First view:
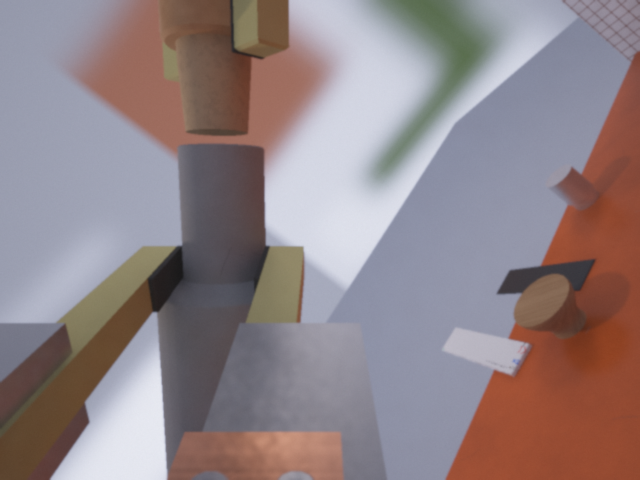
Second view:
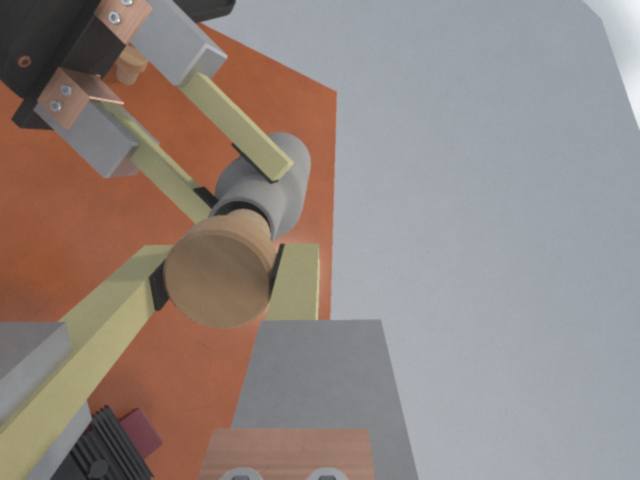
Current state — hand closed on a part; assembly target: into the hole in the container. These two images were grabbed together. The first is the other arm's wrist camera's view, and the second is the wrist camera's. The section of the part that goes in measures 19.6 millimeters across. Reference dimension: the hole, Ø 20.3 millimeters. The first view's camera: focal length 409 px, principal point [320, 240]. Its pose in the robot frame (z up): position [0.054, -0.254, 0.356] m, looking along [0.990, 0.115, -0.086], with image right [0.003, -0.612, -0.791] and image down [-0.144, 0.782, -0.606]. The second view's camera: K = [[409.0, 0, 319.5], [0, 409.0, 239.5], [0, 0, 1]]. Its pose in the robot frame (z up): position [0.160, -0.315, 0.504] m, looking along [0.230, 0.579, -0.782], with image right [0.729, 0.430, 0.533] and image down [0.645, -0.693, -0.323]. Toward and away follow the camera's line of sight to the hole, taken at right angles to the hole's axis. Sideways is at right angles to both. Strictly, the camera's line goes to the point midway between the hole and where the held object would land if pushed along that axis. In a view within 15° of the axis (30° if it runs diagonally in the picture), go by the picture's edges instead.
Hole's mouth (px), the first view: [221, 147]
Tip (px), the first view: [217, 132]
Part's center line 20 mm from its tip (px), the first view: [214, 57]
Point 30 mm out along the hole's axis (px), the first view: [217, 32]
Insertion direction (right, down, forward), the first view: [0.00, 0.99, 0.14]
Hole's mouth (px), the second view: [240, 229]
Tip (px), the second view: [244, 233]
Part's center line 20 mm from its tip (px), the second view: [231, 257]
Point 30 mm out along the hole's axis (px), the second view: [218, 266]
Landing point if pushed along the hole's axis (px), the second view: [246, 229]
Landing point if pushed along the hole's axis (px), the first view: [217, 147]
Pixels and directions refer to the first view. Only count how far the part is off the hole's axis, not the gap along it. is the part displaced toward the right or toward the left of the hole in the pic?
toward the left
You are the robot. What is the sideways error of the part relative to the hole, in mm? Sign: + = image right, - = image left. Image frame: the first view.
-1.0 mm
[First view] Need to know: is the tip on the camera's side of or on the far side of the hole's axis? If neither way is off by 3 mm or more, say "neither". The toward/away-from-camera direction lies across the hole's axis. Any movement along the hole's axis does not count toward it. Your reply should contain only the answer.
neither
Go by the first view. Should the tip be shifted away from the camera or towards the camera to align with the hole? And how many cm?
0.18 cm towards
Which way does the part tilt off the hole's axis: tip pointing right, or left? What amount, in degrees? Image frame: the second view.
0 deg
